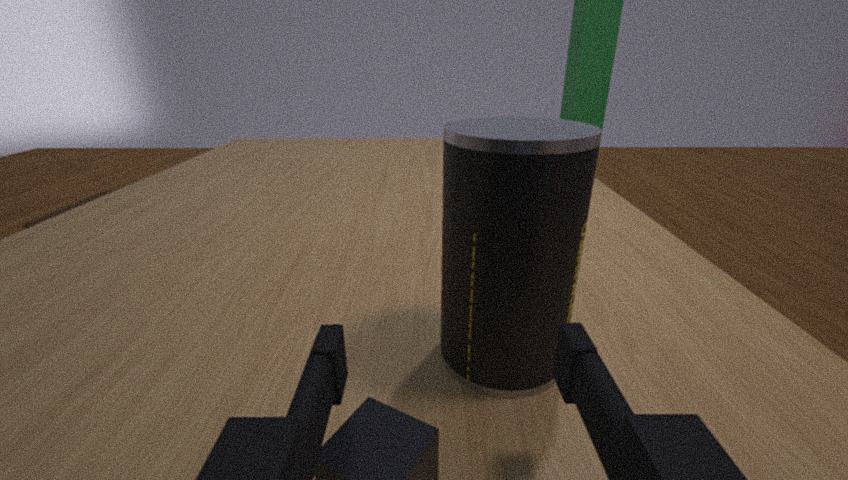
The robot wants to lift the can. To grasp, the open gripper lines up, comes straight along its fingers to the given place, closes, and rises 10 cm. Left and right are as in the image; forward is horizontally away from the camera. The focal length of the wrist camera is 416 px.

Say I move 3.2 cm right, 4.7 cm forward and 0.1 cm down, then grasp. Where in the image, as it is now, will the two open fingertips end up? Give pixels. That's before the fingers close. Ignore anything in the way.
[430, 288] and [594, 287]

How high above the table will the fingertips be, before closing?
5.0 cm

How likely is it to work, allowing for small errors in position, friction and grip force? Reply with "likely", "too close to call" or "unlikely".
too close to call

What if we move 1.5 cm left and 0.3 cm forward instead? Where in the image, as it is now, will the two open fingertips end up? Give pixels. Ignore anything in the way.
[307, 345] and [513, 344]

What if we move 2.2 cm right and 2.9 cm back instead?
[403, 412] and [657, 410]

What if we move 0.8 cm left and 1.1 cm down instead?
[326, 374] and [530, 373]
